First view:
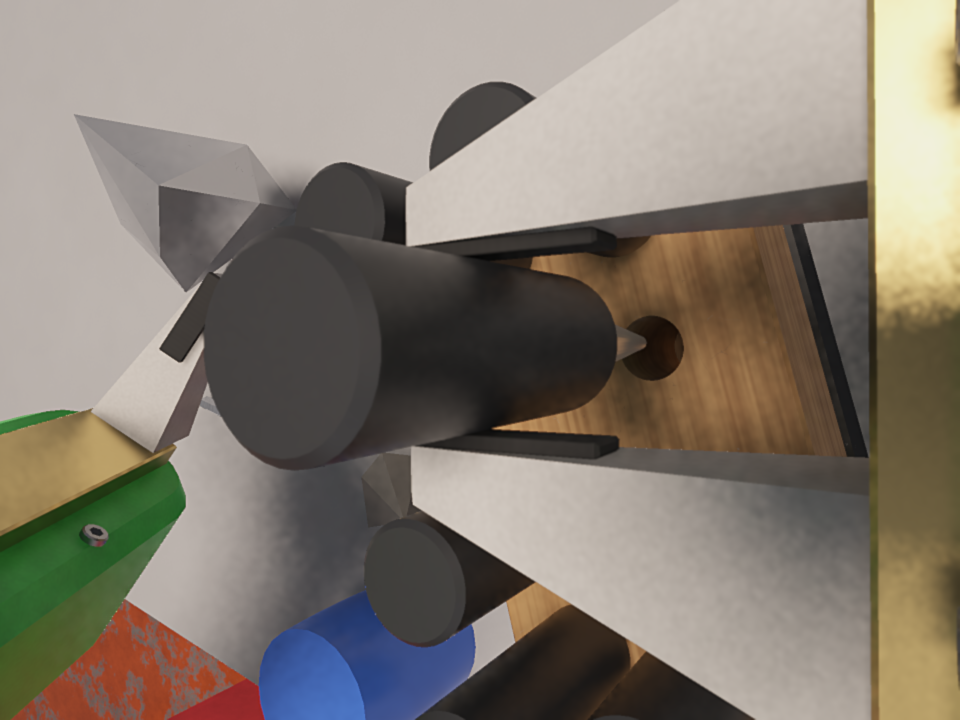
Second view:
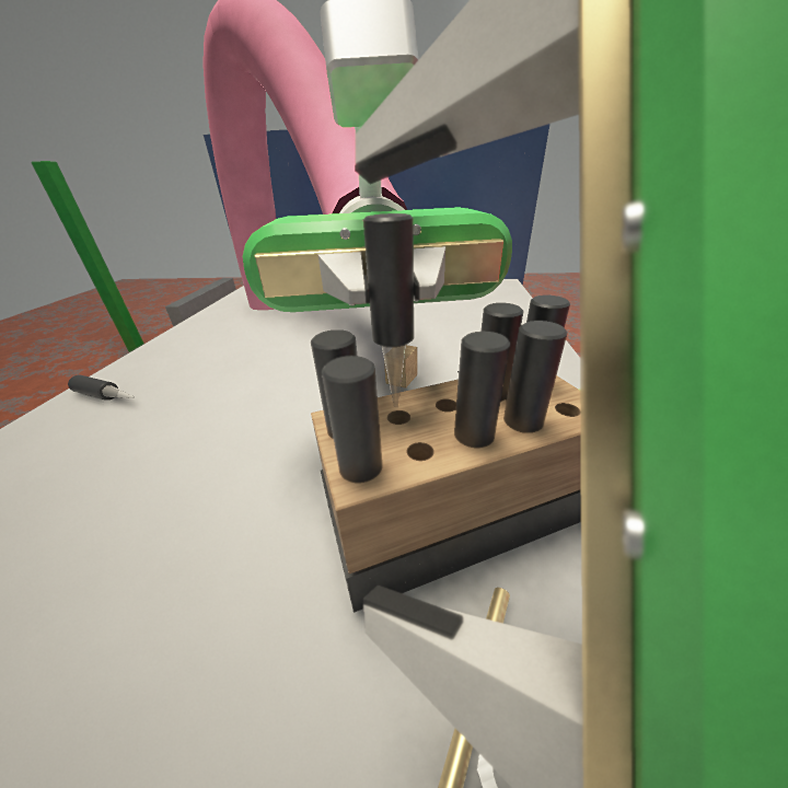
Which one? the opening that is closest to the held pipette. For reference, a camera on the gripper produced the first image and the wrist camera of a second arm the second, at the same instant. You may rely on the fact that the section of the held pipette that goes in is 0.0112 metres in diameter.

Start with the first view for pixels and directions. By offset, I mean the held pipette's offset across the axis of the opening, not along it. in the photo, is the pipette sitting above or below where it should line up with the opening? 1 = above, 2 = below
1

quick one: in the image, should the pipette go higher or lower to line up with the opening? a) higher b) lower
b

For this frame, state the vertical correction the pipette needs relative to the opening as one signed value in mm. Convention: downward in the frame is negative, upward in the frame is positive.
-1 mm
